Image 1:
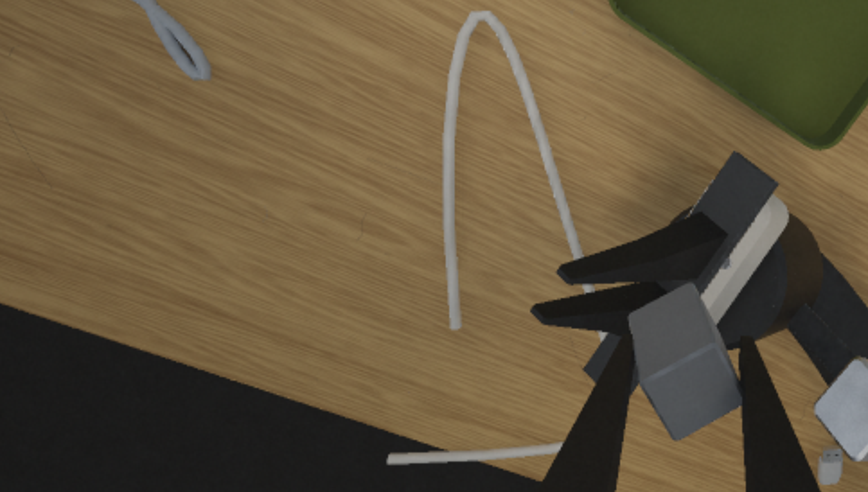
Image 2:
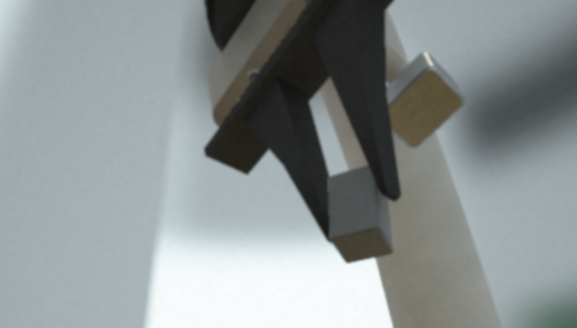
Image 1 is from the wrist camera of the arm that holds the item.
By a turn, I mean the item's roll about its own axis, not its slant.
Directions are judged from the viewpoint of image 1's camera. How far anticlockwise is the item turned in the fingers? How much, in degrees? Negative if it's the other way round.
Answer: 27
